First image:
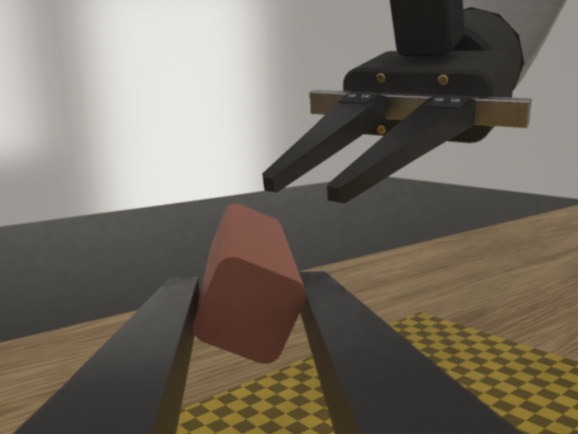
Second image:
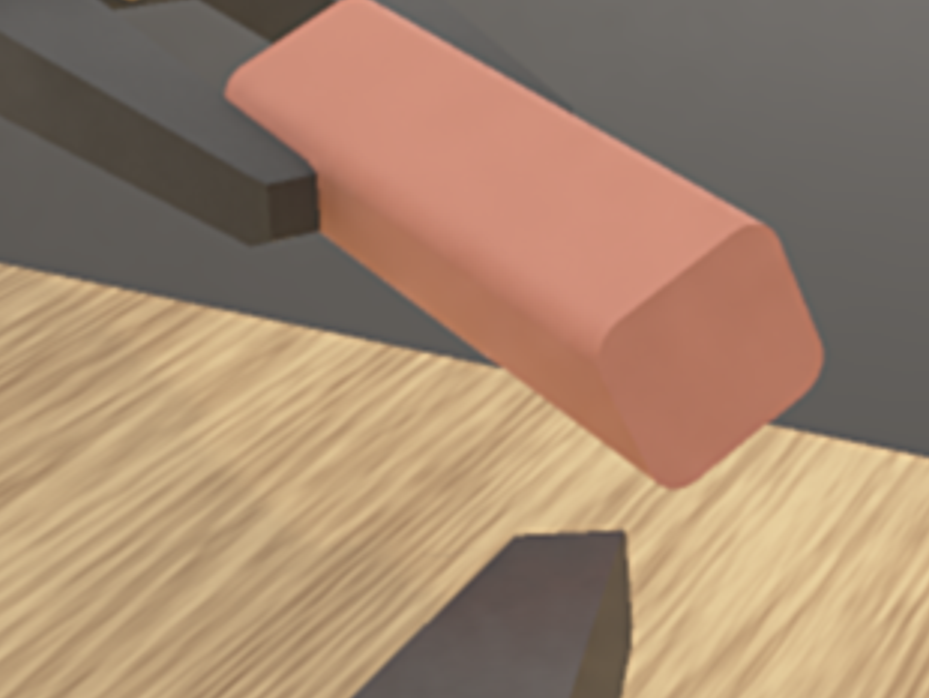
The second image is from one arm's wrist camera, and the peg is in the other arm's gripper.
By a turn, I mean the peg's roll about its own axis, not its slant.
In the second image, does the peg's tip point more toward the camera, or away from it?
toward
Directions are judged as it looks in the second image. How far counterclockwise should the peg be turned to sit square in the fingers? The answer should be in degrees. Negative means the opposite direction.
-25
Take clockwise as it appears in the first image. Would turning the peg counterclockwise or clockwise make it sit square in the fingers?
counterclockwise
